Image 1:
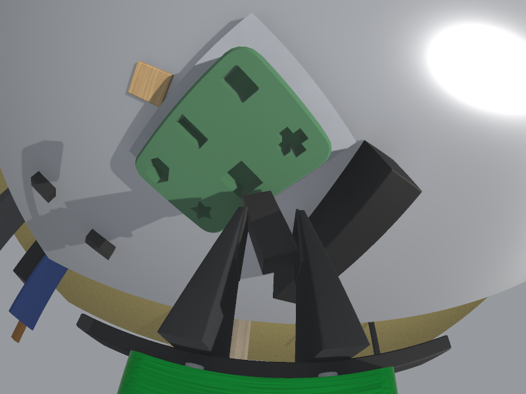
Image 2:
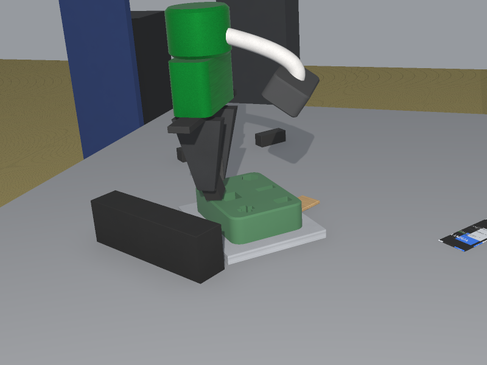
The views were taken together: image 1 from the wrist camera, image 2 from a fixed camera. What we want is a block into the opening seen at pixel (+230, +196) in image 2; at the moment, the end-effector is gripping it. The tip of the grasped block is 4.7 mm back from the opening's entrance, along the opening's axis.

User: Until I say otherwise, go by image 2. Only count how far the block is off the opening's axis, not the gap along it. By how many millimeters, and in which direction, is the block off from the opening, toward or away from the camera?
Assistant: 4 mm toward the camera

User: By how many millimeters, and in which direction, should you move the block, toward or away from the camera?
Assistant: 4 mm away from the camera

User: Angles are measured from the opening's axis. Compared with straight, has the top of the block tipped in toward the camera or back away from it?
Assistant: It has tipped 17 degrees in toward the camera.

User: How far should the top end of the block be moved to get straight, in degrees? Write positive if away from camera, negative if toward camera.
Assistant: +17°

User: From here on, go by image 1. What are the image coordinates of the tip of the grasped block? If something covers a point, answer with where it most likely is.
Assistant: (256, 202)

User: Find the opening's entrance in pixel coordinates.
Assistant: (241, 180)

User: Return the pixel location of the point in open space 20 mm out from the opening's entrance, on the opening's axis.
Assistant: (234, 201)

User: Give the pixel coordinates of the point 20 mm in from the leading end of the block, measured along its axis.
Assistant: (266, 229)

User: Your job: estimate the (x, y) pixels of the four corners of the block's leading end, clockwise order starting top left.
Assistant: (243, 195), (269, 190), (268, 209), (243, 214)

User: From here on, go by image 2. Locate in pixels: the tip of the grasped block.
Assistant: (216, 194)

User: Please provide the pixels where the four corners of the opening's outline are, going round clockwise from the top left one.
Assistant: (218, 195), (234, 191), (242, 197), (225, 201)

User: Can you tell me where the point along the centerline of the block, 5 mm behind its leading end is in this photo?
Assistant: (214, 191)

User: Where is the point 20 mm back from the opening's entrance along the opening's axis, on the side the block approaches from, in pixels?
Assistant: (229, 177)

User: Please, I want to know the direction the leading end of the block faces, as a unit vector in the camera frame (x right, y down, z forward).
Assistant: [0.27, 0.74, 0.61]

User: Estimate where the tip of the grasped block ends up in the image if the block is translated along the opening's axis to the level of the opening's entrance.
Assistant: (216, 199)

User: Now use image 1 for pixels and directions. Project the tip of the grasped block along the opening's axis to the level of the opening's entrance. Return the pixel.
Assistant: (256, 198)
